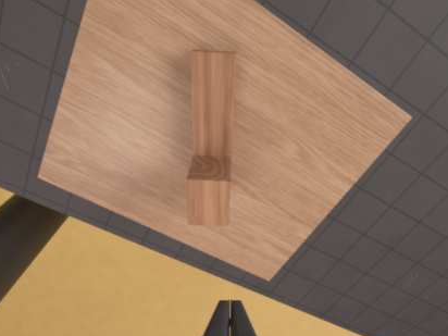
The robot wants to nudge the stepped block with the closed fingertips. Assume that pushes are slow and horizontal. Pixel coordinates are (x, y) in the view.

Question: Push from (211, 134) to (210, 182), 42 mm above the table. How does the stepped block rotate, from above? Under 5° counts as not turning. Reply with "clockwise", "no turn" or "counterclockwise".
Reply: no turn
